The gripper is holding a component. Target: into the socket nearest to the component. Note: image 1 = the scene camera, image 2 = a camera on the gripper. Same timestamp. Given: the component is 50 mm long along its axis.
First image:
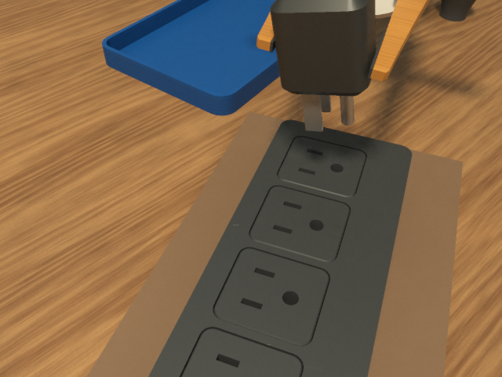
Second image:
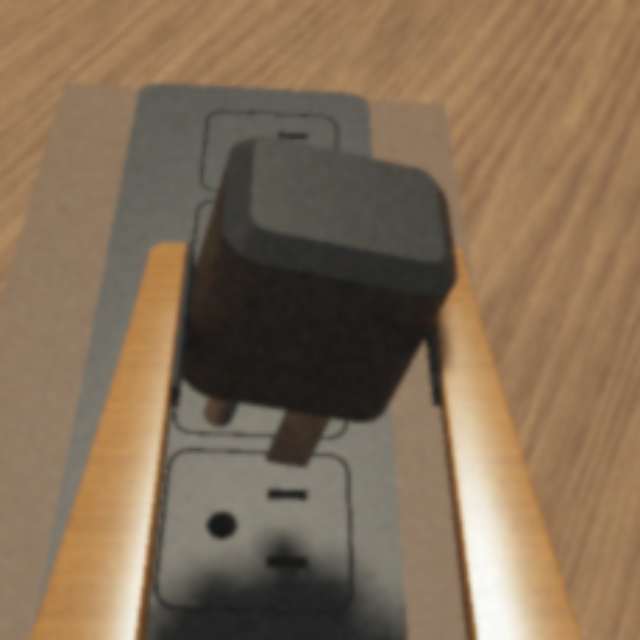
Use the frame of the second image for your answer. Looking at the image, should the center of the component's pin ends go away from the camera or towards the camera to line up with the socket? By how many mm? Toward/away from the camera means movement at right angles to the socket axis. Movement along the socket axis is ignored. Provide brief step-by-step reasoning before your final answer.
The second image: bottom at (254, 422), socket at (256, 526)
The first image: bottom at (332, 121), socket at (322, 164)
Let g be the gap along the axis, d the offset away from the second image's camera, and s the offset to the right in the second image
s ≈ -1.4 mm
In the second image it looks 15.5 mm out along the axis: 0.5 g + 0.86 d + 0.01 s = 15.5
In the first image it looks 16.3 mm out along the axis: 0.75 g - 0.66 d + 0.1 s = 16.3
Solving: g = 25.0 mm, d = 3.5 mm
Answer: towards, 3.5 mm
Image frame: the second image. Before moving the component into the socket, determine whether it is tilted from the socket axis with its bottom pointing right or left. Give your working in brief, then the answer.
Bottom at (254, 422)
30 mm back along its center line: (306, 297)
If it were straight, that would be at (261, 292)
The difference has a component of 44.7 px right
At about 7.29 px/mm, that's 44.7 / 7.29 = 6.1 mm
Its top leans asin(6.1 / 30) = 12° that way, so its bottom points left
Answer: left
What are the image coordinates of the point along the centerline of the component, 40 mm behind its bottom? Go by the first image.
(324, 17)
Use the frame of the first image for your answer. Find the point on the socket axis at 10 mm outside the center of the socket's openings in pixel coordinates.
(325, 146)
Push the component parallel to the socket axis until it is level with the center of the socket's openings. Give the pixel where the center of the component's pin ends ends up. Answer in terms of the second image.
(249, 508)
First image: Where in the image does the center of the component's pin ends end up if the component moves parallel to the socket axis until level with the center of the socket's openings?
(323, 170)
